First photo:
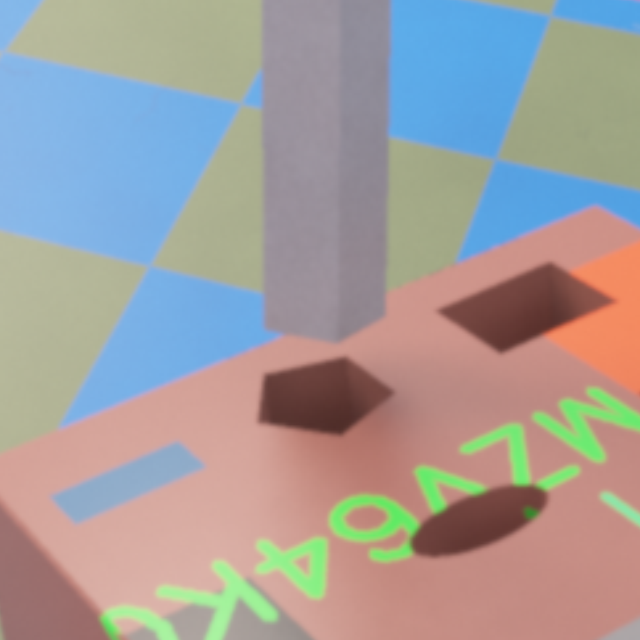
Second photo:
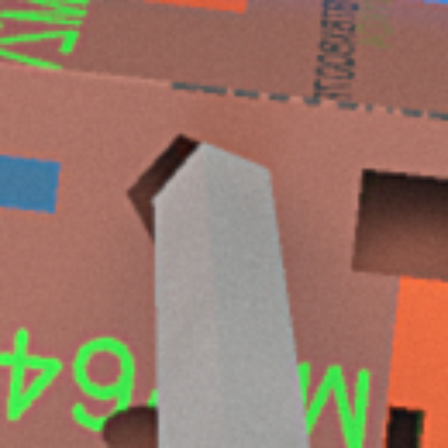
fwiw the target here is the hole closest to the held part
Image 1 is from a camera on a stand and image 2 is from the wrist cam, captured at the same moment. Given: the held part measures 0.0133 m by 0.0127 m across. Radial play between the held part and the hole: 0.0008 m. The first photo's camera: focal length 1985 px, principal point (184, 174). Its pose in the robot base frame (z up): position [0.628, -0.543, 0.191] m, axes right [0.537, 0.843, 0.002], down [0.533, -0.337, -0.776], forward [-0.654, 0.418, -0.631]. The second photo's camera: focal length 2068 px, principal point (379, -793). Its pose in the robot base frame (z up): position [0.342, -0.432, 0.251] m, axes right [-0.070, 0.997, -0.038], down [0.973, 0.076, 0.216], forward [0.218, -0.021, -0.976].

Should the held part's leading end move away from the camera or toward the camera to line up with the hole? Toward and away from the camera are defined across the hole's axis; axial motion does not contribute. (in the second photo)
Away
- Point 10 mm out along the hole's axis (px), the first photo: (311, 315)
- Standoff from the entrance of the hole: 7 mm
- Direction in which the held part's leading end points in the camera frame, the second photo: [-0.12, 0.03, 0.99]
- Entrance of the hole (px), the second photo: (193, 200)
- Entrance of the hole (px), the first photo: (320, 395)
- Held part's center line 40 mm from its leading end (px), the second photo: (231, 390)
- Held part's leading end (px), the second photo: (215, 202)
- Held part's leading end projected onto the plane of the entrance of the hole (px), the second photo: (221, 174)

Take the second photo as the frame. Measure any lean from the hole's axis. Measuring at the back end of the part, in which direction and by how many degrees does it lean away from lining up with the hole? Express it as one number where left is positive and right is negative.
-7°

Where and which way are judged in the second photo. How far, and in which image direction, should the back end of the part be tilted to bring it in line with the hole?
7° to the left
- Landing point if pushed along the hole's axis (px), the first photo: (325, 372)
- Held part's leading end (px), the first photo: (319, 314)

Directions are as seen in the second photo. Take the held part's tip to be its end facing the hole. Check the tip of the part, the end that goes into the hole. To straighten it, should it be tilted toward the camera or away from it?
Toward the camera

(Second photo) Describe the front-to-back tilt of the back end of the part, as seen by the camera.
Leaning toward the camera
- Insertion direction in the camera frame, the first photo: [0.12, 0.89, 0.45]

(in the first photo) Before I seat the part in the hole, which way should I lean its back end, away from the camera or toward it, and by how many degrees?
Toward the camera, by 5 degrees.

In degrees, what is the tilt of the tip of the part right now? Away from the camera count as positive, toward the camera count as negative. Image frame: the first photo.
-5°

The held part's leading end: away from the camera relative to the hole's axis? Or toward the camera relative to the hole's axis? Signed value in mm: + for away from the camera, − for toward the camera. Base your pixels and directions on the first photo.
4

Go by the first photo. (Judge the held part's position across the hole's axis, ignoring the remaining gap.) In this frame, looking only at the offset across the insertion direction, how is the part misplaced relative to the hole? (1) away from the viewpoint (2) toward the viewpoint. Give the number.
1
